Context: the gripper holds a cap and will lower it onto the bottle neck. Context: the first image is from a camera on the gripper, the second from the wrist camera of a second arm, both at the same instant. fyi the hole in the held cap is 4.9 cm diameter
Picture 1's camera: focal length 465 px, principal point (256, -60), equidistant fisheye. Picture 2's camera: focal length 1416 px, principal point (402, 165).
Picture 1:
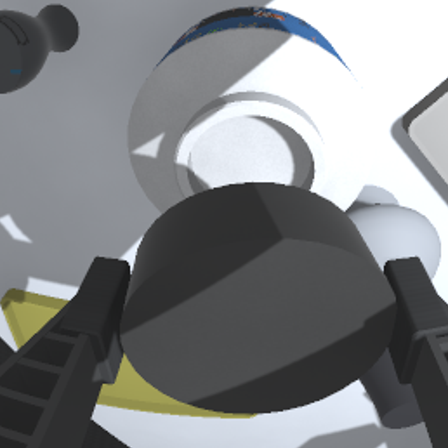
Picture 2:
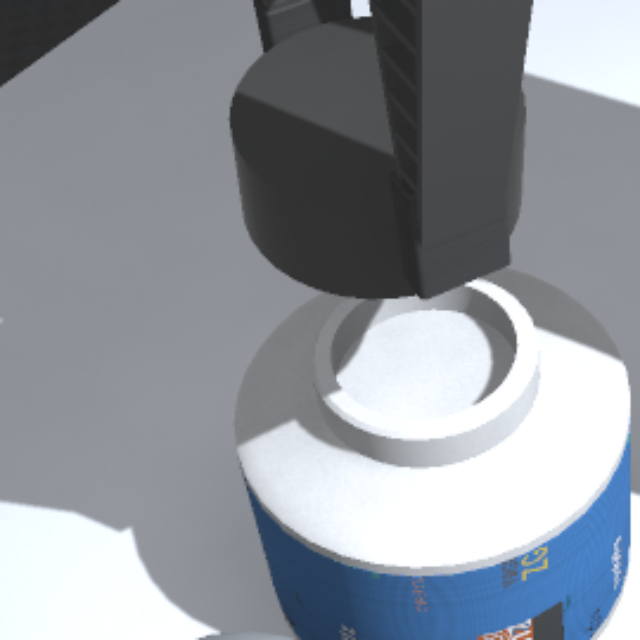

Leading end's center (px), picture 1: (251, 277)
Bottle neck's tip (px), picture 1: (250, 172)
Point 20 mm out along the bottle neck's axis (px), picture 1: (249, 206)
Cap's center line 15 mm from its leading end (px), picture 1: (258, 320)
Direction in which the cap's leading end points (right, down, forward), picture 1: [-0.10, 0.04, 0.99]
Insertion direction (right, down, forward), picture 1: [0.00, 0.00, 1.00]
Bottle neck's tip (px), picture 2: (423, 346)
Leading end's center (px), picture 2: (381, 194)
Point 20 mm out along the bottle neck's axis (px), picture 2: (414, 278)
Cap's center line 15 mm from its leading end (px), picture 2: (378, 136)
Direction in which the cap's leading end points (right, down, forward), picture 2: [0.02, 0.72, 0.69]
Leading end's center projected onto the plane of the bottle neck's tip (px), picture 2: (405, 357)
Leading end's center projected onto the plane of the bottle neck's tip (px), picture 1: (253, 185)
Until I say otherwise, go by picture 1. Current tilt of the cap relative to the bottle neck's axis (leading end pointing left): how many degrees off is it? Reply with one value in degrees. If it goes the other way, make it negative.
5
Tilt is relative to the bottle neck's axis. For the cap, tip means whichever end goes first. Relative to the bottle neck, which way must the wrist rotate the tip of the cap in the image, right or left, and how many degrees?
Right, 5 degrees
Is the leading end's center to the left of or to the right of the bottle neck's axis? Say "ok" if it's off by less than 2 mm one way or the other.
ok
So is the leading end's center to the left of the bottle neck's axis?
No
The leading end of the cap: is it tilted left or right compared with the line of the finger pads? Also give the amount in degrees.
6° left
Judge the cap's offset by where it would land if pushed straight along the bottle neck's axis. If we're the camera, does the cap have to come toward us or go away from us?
toward us
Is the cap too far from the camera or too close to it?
Too far from the camera, by 5 mm.
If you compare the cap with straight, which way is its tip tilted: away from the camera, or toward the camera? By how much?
Away from the camera, 2 degrees
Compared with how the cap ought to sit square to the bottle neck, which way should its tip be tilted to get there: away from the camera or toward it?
Toward it
